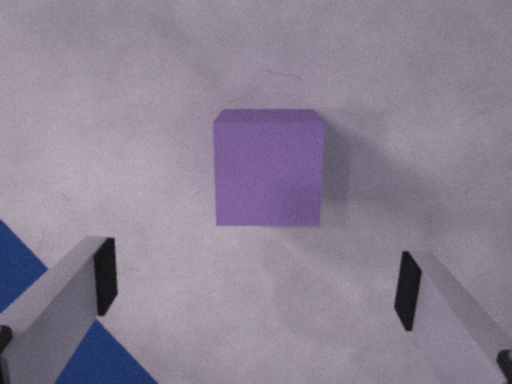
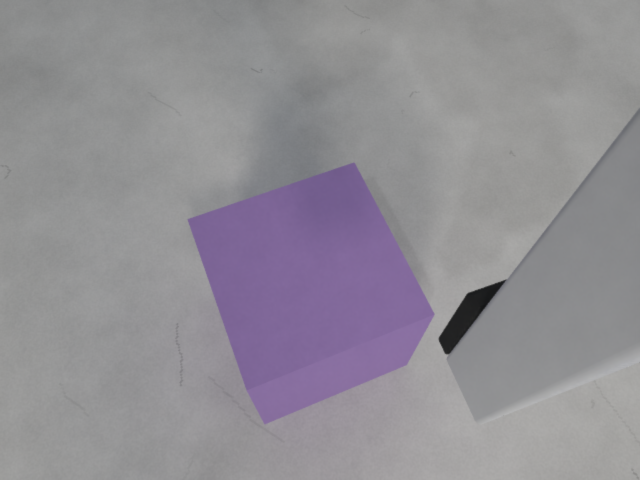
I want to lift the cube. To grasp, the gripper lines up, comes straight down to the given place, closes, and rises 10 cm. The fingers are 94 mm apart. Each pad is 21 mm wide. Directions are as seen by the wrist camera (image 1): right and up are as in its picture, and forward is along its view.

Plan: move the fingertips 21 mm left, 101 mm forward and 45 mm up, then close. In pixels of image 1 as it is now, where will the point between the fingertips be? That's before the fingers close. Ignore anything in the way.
(218, 160)

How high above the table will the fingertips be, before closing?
29 mm

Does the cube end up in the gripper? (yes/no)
no

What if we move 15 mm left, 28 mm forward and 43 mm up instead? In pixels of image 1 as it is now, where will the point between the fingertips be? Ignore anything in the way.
(219, 152)

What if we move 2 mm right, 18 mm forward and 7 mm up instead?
(261, 246)
